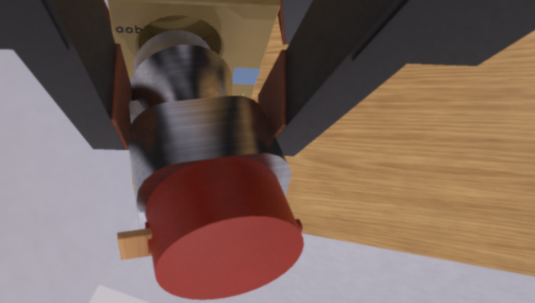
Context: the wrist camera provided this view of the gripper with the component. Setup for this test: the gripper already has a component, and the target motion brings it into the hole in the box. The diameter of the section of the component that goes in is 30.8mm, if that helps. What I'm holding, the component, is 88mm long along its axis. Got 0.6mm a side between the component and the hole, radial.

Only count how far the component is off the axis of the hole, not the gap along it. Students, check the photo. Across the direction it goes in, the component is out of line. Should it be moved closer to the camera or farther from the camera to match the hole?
Closer
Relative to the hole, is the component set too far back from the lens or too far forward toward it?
Too far back from the lens, 3 mm.
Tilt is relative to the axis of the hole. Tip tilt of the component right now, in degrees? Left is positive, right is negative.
+11°
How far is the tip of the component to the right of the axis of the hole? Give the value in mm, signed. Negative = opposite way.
-2
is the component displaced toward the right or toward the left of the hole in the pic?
toward the left
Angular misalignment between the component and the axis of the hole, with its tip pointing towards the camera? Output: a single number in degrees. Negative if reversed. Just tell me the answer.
-18
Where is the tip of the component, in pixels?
(172, 65)
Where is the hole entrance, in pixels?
(179, 48)
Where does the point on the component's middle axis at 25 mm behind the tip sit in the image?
(184, 106)
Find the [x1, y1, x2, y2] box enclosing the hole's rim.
[138, 17, 221, 74]
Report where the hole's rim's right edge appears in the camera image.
(221, 50)
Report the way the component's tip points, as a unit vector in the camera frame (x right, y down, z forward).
[-0.17, -0.74, 0.64]
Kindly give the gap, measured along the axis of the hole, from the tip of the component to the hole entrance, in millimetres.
6
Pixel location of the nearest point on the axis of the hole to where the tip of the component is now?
(179, 60)
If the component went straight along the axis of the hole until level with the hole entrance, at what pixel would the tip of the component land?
(173, 53)
